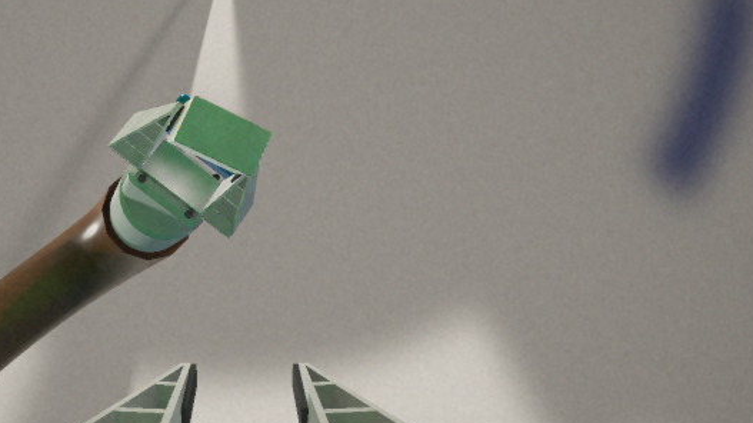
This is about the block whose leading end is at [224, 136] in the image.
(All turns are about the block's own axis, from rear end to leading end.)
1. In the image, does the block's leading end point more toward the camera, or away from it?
Toward
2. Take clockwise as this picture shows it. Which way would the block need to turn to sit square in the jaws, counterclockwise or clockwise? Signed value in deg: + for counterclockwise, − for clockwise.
-13
